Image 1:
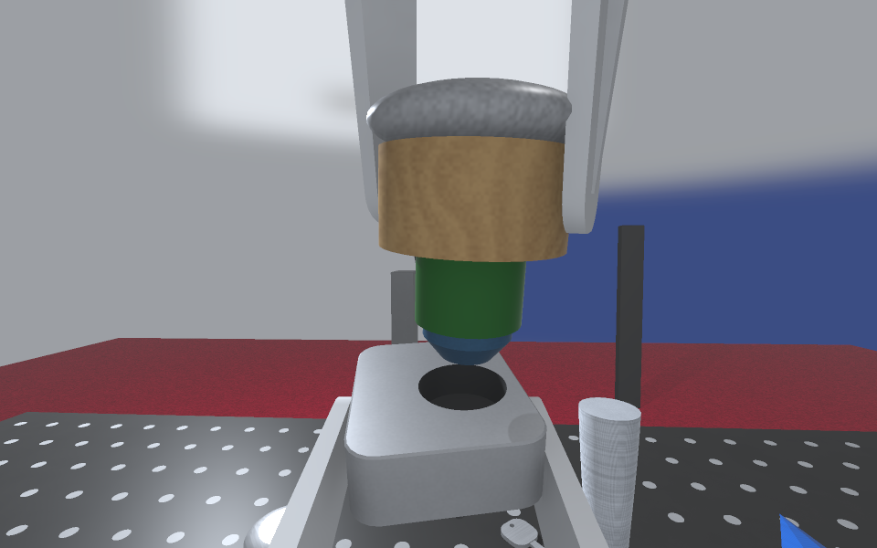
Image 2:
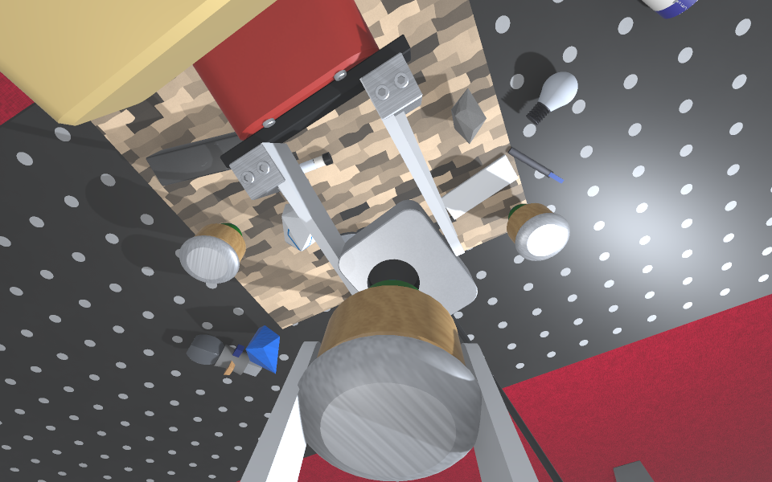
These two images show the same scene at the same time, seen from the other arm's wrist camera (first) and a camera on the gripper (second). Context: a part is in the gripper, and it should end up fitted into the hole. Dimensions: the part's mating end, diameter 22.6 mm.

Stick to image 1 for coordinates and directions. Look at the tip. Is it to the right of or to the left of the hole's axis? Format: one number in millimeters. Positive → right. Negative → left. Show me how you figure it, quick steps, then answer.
Tip at [465, 353], hole at [462, 384]
Gap along the axis ≈ 7.9 mm
Pushed straight in, it lands at [465, 381]
Its miss has a component of 3.5 px right
Scale that way ≈ 3.83 px/mm
Offset = 3.5 / 3.83 = 0.9 mm
Answer: +0.9
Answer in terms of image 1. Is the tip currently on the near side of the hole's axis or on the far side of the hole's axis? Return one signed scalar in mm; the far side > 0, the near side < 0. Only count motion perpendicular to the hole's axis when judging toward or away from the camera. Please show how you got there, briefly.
Image 1: tip at [465, 353], hole at [462, 384]
Image 2: tip at [393, 296], hole at [393, 283]
Let g be the gap along the axis, d the offset away from image 1's camera, and s the offset to the right in image 1
s ≈ 0.9 mm
In image 1 it looks 7.7 mm out along the axis: 0.87 g + 0.5 d = 7.7
In image 2 it looks 5.5 mm out along the axis: 0.47 g + 0.8 d + 0.38 s = 5.5
Solving: g = 7.8 mm, d = 1.9 mm
Answer: +1.9
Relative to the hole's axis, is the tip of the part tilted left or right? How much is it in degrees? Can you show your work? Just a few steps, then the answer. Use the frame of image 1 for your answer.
Tip at [465, 353]
50 mm back along its center line: [475, 151]
If it were straight, that would be at [466, 151]
The difference has a component of 9.1 px right
At about 4.37 px/mm, that's 9.1 / 4.37 = 2.1 mm
Its back end leans asin(2.1 / 50) = 2° that way, so its tip points left
Answer: left, 2°
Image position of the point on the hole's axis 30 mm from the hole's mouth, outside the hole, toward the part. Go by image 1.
[462, 272]
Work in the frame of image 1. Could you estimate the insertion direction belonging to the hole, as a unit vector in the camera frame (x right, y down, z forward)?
[0.01, 0.97, 0.23]
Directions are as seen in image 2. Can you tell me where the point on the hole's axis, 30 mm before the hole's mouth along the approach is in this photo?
[393, 323]
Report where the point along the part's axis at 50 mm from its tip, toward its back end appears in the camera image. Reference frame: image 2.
[389, 395]
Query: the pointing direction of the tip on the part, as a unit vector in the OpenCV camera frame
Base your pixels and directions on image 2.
[0.04, -0.39, 0.92]
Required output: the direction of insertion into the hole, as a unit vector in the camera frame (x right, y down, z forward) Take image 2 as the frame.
[0.02, -0.35, 0.93]
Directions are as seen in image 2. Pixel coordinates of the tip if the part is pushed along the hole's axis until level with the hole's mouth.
[393, 287]
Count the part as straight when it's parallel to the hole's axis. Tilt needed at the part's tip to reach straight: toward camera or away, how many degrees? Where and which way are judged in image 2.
Away, 2°
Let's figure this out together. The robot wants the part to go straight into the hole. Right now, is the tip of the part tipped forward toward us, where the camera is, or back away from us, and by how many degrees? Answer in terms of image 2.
Forward toward us, 2 degrees.
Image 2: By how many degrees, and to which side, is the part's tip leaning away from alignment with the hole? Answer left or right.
2 degrees, right
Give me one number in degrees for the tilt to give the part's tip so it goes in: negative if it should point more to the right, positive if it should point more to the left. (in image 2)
+2°
